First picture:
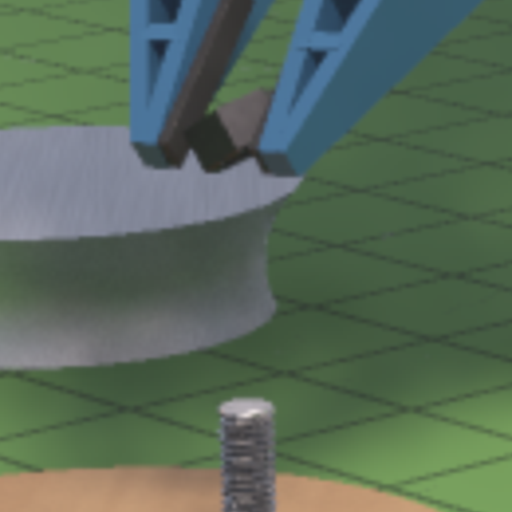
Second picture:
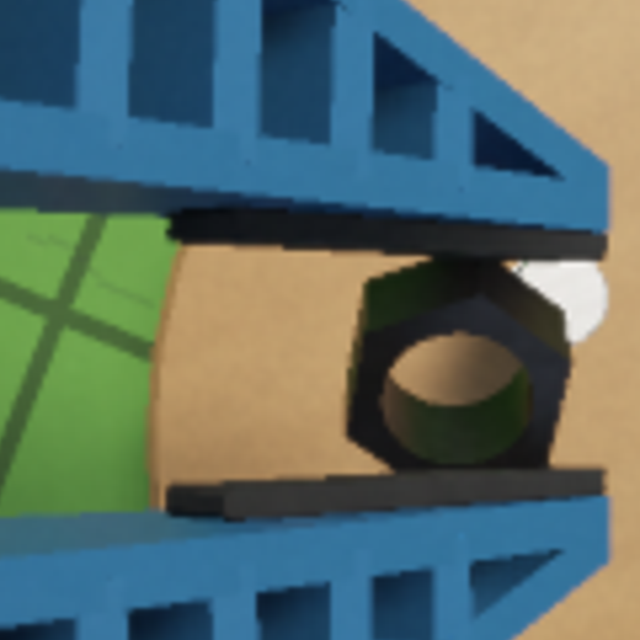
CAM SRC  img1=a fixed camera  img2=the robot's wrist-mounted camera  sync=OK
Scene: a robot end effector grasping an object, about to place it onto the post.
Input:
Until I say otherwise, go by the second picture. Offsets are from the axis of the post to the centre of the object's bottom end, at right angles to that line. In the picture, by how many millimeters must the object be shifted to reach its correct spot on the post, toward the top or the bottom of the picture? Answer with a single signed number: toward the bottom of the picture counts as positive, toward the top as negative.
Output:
-3.6 mm
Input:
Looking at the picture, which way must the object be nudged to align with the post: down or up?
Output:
Up
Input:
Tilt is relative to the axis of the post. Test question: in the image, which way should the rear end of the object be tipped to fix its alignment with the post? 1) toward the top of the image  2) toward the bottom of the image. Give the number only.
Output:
1
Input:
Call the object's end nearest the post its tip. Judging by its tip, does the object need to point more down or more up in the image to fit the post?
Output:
down
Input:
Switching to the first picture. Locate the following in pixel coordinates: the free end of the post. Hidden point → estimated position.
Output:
(246, 406)
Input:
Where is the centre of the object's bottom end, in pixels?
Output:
(249, 152)
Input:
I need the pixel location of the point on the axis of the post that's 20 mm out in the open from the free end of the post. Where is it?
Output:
(240, 220)
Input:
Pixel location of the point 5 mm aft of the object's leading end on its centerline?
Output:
(226, 111)
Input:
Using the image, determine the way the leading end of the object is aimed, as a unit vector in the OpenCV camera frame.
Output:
[0.48, 0.88, -0.04]
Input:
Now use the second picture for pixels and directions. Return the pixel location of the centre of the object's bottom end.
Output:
(454, 342)
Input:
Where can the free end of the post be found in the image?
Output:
(560, 297)
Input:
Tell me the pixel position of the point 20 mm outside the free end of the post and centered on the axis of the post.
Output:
(613, 276)
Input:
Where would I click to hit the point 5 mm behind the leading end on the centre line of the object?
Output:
(457, 399)
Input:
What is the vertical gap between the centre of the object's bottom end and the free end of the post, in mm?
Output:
25.2 mm
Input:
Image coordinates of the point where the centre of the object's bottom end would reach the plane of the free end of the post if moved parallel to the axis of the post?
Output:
(418, 356)
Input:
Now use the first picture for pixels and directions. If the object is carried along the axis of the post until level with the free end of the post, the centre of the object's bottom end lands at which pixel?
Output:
(256, 383)
